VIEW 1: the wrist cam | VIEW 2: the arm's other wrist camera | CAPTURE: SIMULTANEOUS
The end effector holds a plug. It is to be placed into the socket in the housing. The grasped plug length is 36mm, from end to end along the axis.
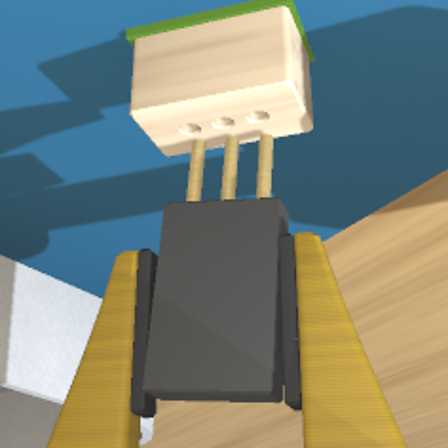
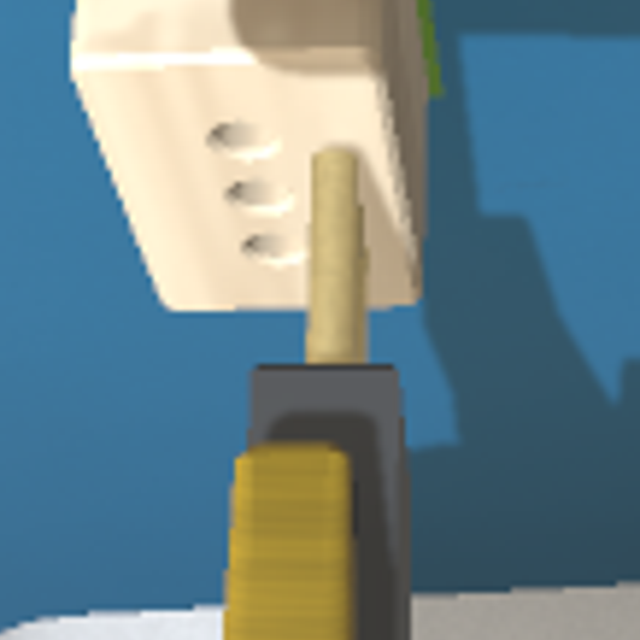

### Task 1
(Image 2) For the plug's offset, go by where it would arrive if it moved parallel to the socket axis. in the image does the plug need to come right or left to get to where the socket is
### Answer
left

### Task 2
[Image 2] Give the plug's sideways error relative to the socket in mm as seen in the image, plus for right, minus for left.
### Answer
+3.8 mm

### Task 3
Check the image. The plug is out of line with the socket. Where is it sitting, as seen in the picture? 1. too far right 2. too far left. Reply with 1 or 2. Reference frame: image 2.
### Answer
1

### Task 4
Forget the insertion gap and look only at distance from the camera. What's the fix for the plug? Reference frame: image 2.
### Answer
Move it away from the camera.

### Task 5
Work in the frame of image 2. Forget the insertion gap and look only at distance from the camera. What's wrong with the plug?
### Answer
Too close to the camera.

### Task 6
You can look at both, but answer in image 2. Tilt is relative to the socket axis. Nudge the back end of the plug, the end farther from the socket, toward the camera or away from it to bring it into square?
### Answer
Toward the camera

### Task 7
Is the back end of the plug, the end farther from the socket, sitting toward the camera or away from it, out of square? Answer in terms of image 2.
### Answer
Away from it

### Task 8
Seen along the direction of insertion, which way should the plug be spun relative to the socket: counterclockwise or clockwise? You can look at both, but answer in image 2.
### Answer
It should be spun counterclockwise.

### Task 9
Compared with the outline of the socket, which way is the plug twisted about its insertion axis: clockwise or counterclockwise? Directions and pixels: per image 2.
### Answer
It's twisted clockwise.
